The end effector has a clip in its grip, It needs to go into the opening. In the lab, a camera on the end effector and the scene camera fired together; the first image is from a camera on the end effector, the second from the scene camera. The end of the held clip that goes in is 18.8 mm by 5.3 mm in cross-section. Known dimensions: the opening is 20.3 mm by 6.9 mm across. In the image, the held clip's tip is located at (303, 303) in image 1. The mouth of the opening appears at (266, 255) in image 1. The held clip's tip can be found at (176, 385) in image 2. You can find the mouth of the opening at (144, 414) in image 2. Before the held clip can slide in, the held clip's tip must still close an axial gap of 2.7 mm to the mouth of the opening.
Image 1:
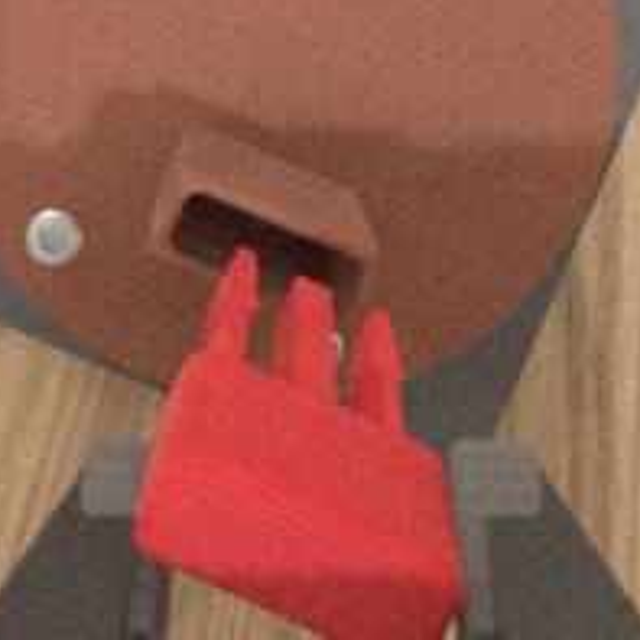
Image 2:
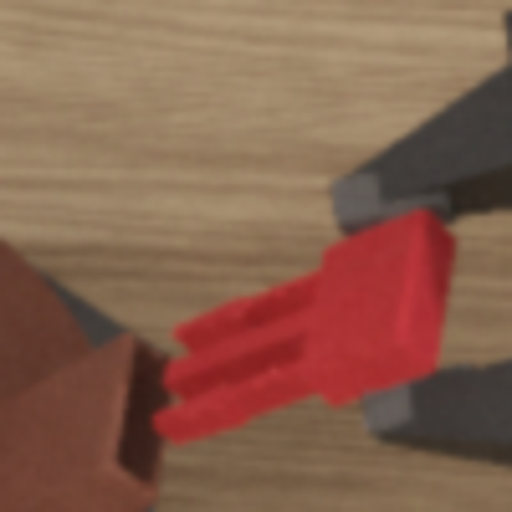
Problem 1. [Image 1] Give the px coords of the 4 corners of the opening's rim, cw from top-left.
(191, 186), (368, 262), (341, 323), (163, 247)

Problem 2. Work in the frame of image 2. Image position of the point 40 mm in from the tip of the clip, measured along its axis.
(408, 296)

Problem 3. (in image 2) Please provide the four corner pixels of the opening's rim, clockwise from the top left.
(136, 342), (173, 366), (152, 488), (114, 464)

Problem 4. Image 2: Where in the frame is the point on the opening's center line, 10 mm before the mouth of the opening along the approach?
(194, 387)

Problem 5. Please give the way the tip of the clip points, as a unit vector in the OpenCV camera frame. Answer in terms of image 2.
[-0.73, 0.29, 0.62]

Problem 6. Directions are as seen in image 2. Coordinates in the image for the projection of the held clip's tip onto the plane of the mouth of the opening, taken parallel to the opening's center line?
(162, 392)

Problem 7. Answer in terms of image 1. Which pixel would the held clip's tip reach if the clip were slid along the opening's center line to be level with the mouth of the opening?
(301, 295)

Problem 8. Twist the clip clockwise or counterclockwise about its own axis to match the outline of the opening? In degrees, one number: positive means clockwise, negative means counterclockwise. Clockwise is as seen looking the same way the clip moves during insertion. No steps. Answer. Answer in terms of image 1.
-1.3

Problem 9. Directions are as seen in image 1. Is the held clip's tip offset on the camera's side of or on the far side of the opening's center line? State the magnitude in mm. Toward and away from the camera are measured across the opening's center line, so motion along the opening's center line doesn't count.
far side, 4.9 mm

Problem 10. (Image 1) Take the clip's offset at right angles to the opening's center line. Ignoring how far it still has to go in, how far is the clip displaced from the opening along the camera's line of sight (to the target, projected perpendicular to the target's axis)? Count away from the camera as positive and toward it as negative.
+4.9 mm

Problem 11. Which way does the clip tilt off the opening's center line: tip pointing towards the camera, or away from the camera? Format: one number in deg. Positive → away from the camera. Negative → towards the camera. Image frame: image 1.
-4.1

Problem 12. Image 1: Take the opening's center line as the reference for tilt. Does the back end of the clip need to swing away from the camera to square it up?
No

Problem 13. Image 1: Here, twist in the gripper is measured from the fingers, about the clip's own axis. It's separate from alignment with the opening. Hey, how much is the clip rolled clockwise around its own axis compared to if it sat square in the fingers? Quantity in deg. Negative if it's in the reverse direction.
25.6

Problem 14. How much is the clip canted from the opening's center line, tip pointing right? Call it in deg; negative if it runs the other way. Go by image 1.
5.4

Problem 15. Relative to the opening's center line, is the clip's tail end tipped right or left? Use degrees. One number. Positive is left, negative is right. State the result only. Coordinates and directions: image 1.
5.4

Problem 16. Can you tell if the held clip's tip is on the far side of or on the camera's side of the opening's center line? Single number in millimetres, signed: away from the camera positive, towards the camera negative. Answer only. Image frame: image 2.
5.5
